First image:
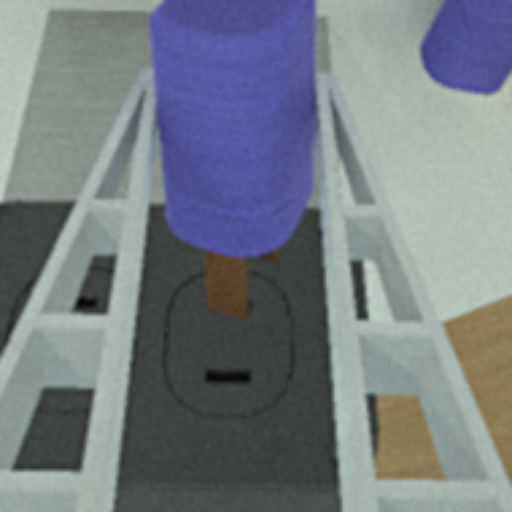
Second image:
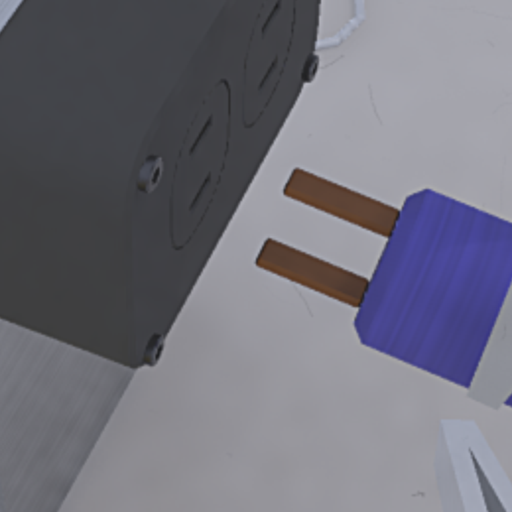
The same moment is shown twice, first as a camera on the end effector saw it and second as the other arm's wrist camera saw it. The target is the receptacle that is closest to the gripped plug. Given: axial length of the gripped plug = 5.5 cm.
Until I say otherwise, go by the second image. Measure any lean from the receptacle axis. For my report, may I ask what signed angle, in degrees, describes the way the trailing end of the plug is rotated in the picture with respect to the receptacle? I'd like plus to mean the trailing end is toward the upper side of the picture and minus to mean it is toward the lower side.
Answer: -4°
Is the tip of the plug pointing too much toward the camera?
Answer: Yes
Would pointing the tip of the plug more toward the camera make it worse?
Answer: Yes
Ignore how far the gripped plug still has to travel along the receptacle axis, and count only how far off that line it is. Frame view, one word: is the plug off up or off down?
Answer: down
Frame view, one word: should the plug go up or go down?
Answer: up
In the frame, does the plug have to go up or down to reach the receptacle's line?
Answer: It has to go up in the frame.
